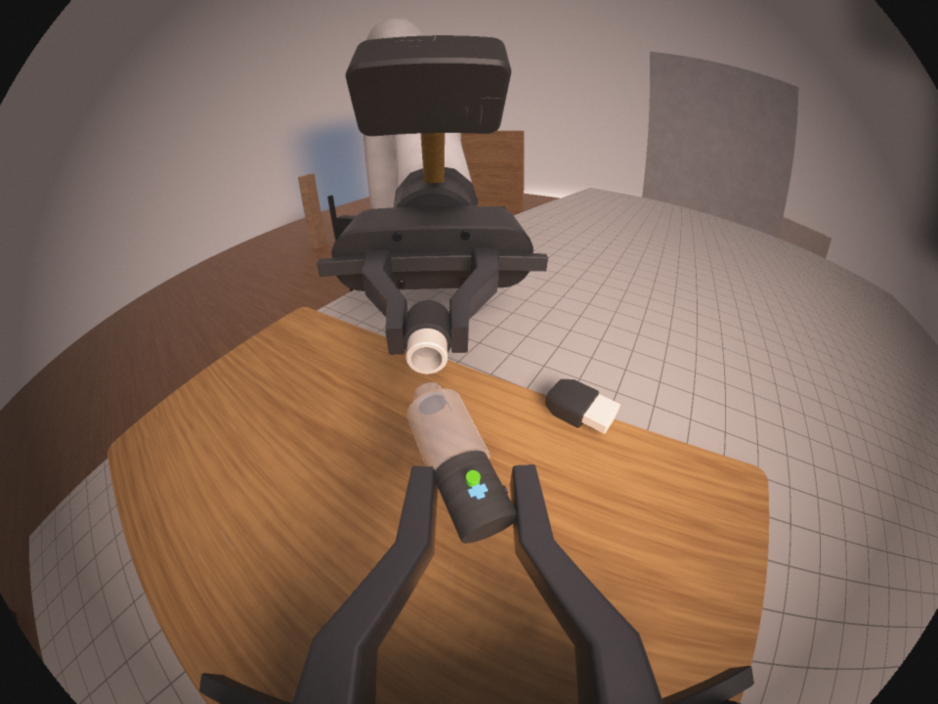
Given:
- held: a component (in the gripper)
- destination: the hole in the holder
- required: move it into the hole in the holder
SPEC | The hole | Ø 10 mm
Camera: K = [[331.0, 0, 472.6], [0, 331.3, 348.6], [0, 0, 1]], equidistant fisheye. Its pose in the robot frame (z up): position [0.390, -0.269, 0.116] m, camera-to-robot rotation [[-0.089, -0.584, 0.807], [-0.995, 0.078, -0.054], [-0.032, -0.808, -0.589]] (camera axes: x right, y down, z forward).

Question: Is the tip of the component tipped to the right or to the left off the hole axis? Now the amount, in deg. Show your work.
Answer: Tip at (427, 392)
30 mm back along its center line: (464, 475)
If it were straight, that would be at (426, 478)
The difference has a component of 38.8 px to the right
At about 4.0 px/mm, that's 38.8 / 4.0 = 9.7 mm
Its rear end leans asin(9.7 / 30) = 19° that way, so its tip points to the left
Final answer: left, 19°

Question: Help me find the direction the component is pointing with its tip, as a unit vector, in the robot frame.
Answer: [0.94, 0.31, 0.13]

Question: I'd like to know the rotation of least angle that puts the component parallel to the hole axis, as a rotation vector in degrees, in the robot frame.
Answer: [1, 5, -18]

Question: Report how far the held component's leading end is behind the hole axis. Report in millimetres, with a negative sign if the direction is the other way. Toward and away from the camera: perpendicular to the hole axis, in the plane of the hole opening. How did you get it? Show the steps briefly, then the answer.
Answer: Tip at (427, 392), hole at (426, 359)
Gap along the axis ≈ 10.2 mm
Pushed straight in, it lands at (427, 369)
Its miss has a component of 10.2 px away from the viewer
Scale that way ≈ 2.32 px/mm
Offset = 10.2 / 2.32 = 4.4 mm
Final answer: 4.4

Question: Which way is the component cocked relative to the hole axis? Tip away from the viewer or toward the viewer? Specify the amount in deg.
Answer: toward, 2°

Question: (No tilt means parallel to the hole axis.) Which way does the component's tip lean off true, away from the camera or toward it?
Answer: Toward
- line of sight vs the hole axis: 40°
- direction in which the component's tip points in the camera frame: [-0.40, -0.63, 0.67]
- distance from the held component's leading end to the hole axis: 4.4 mm
